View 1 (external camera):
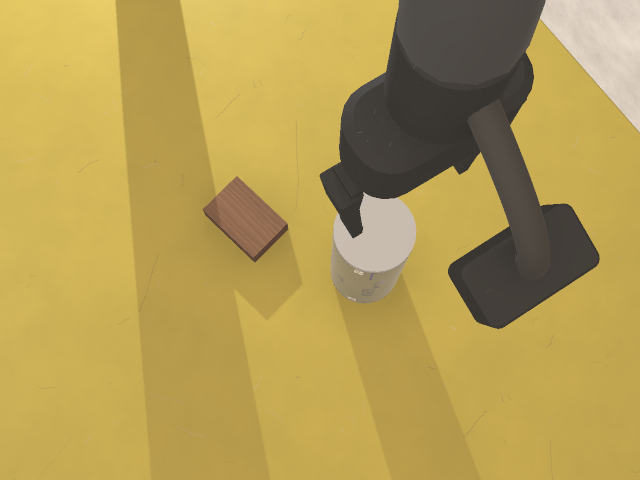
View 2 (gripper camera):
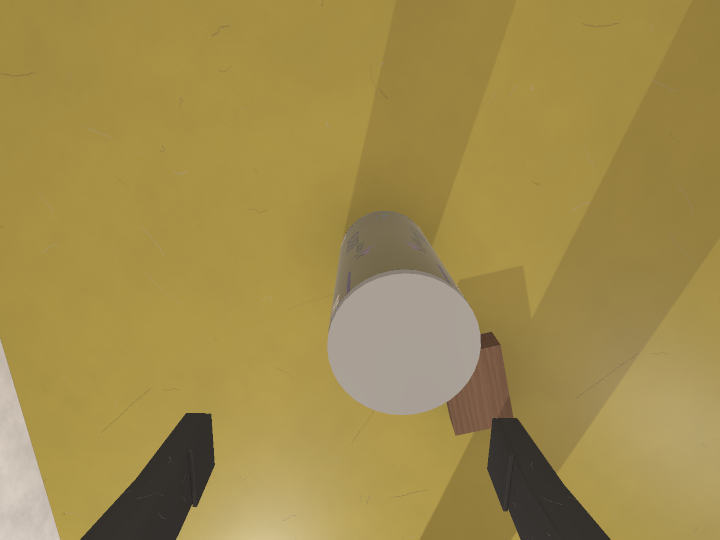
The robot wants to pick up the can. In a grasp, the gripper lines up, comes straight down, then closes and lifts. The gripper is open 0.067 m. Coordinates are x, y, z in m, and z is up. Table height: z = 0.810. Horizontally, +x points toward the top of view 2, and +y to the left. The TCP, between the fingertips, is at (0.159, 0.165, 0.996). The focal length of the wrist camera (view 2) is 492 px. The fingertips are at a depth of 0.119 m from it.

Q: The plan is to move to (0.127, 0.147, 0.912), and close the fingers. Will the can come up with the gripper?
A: No
